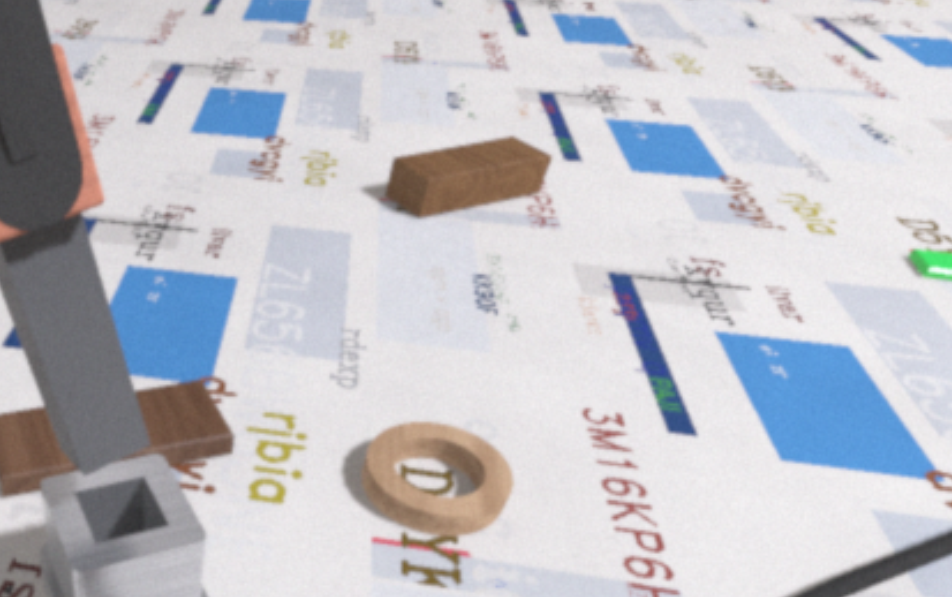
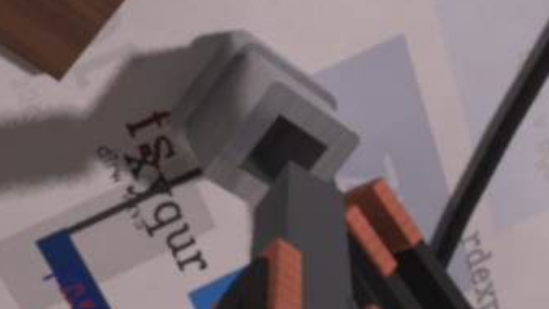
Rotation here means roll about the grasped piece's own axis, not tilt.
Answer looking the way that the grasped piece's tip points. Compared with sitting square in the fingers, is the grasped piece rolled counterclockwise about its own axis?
yes
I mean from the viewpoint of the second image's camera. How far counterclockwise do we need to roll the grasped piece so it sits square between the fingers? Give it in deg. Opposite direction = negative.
-6.6
